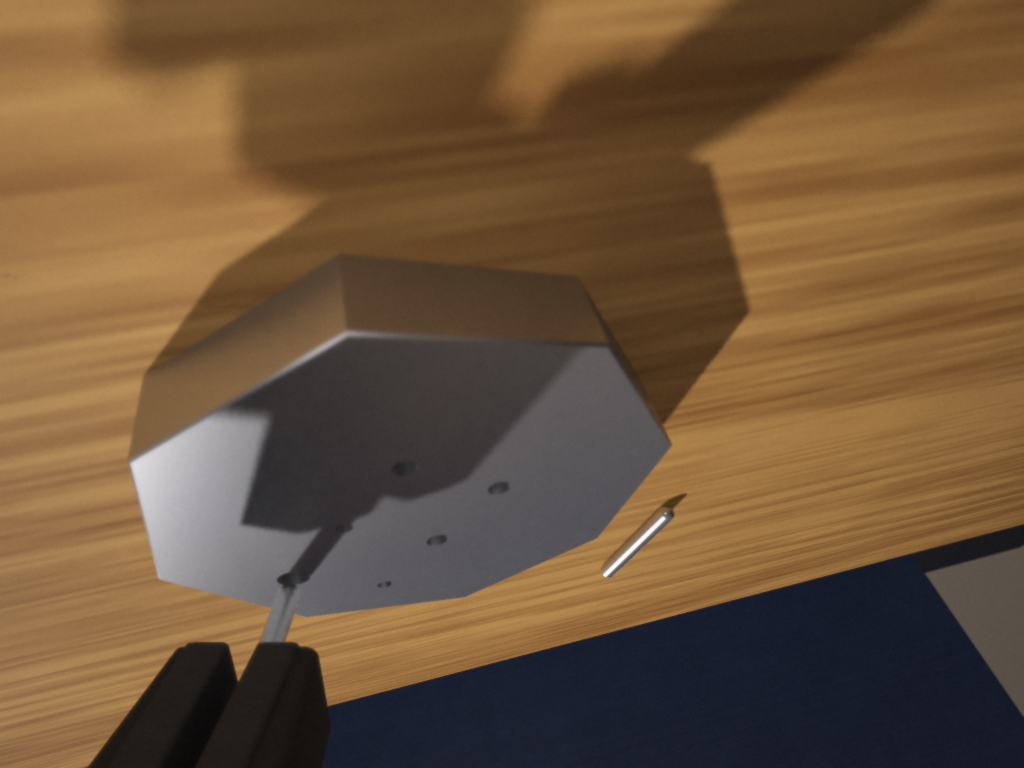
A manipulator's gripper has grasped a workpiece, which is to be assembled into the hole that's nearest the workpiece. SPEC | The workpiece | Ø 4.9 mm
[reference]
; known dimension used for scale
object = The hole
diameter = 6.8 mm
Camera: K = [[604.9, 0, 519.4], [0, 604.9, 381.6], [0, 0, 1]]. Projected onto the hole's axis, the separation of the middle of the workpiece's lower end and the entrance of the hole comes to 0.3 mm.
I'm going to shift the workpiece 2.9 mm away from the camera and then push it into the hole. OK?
Not yet. That move goes the wrong way. Tilt the workpiece's rear end 17 deg right and 11 deg away from the camera, pivoting on its leading end. Shift the workpiece 2.9 mm towards the camera. Then slide it straight in.
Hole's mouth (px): (293, 578)
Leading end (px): (291, 585)
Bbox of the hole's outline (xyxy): [276, 571, 310, 585]
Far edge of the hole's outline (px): (294, 585)
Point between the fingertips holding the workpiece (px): (255, 691)
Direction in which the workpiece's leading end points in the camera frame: [0.00, -0.59, 0.80]
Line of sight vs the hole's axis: 66 deg
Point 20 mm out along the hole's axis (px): (295, 675)
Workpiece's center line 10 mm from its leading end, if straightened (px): (292, 631)
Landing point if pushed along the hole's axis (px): (291, 584)
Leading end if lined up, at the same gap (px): (293, 579)
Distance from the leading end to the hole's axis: 3.0 mm
